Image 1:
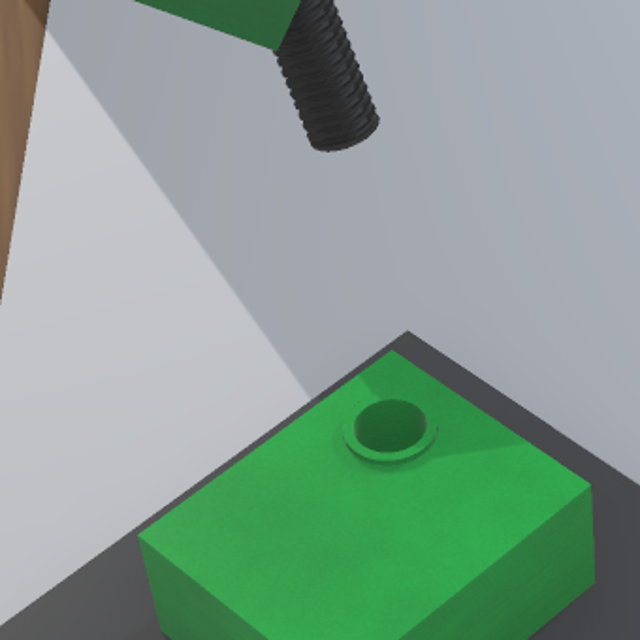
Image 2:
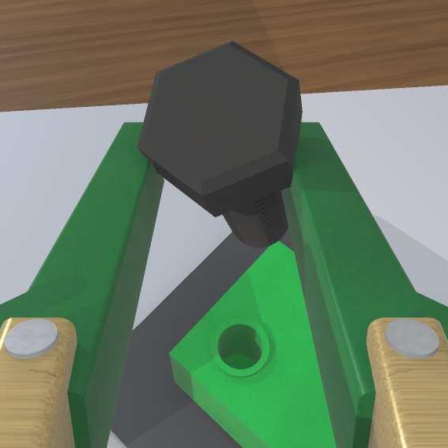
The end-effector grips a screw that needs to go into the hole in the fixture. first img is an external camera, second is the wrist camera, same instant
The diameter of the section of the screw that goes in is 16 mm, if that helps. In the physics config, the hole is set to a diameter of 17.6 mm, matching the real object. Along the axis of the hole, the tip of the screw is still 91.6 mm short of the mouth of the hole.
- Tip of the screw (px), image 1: (345, 133)
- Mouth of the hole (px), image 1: (390, 425)
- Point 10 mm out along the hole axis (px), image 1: (386, 396)
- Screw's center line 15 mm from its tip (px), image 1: (321, 71)
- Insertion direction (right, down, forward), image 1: [0.06, 0.68, 0.73]
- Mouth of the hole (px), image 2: (240, 346)
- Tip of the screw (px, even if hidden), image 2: (259, 218)
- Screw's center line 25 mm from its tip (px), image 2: (246, 184)
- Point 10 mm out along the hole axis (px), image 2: (241, 336)
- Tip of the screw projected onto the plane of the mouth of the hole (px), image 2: (247, 348)
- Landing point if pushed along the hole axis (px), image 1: (384, 433)
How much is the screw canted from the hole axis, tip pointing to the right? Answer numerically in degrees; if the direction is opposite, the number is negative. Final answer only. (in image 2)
9
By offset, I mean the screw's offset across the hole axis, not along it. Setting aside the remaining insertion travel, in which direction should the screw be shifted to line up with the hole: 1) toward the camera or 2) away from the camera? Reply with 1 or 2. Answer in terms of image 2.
2
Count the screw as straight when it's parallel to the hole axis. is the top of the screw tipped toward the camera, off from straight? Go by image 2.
yes
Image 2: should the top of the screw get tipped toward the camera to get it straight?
no
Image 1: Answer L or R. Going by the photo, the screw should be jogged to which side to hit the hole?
R
